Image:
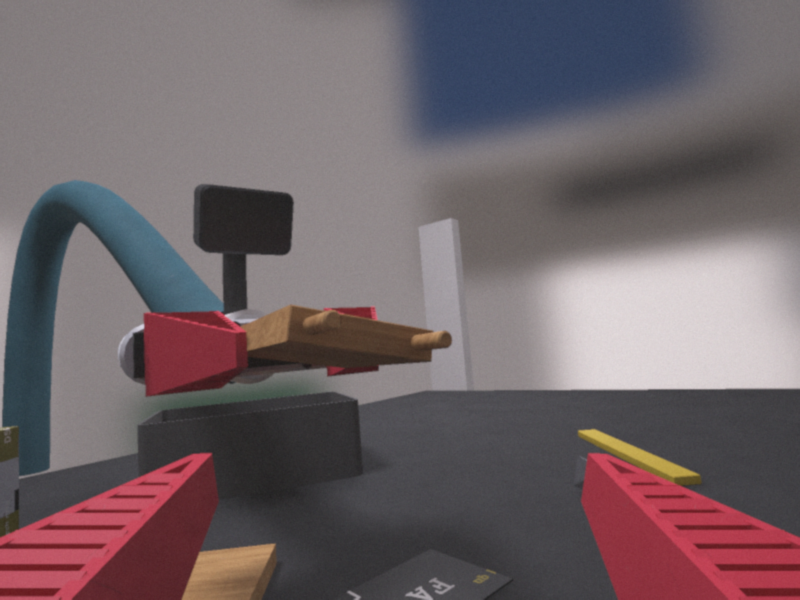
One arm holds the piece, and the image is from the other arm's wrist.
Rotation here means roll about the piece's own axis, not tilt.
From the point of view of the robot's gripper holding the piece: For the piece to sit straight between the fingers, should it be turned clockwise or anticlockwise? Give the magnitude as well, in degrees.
11 degrees clockwise
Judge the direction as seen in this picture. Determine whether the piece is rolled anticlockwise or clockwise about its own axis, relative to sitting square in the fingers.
clockwise
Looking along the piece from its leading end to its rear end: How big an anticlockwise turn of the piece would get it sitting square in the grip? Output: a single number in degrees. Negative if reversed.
11
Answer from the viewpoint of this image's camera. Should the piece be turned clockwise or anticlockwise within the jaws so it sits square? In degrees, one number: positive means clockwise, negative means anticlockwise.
-11
